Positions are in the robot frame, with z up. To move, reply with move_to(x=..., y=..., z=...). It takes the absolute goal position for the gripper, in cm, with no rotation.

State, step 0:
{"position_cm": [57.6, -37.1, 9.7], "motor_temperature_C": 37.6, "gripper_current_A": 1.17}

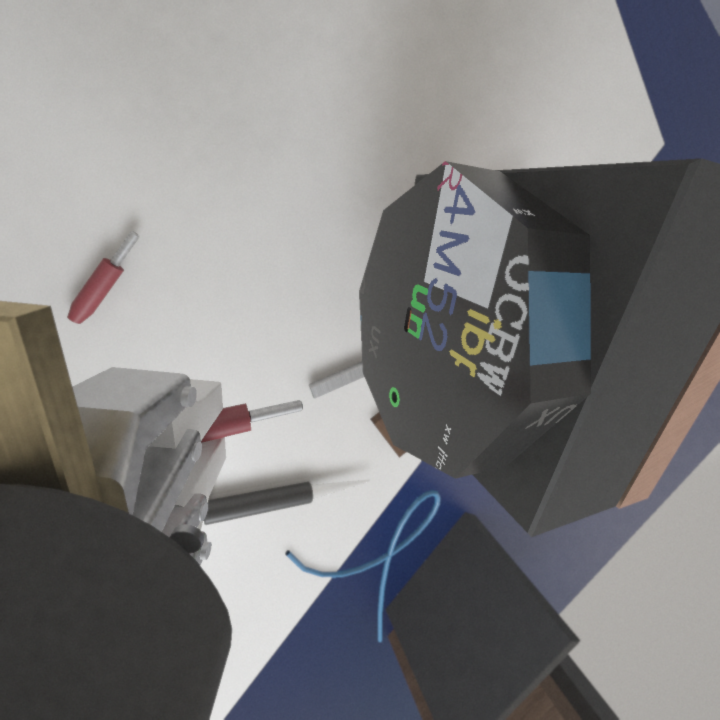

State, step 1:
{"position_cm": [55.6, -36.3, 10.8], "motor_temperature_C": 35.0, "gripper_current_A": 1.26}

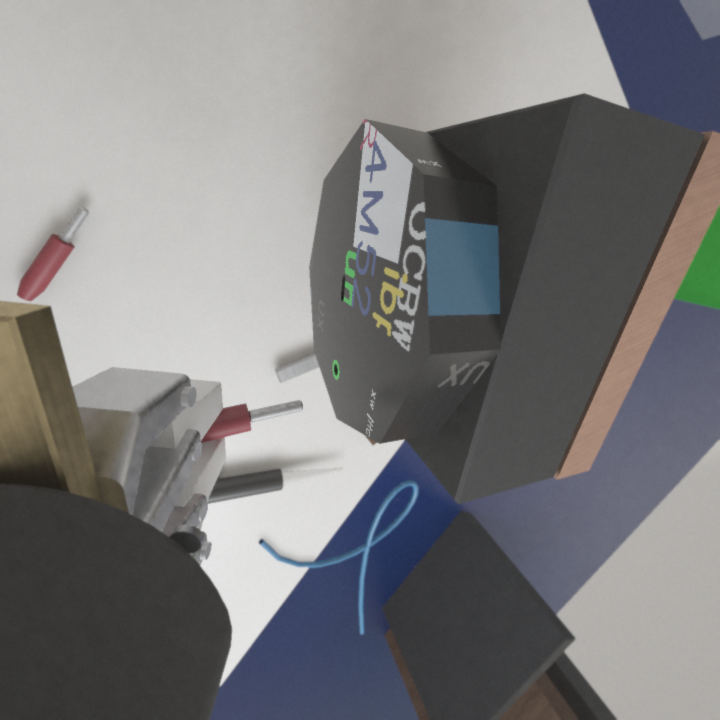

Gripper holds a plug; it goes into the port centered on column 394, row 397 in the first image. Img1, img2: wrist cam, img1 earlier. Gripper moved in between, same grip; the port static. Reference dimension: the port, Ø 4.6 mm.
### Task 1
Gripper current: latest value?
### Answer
1.26 A
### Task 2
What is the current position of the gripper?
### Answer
[55.6, -36.3, 10.8]
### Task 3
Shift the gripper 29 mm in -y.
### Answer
move_to(x=55.6, y=-39.2, z=10.8)
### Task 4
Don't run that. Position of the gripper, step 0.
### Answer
[57.6, -37.1, 9.7]
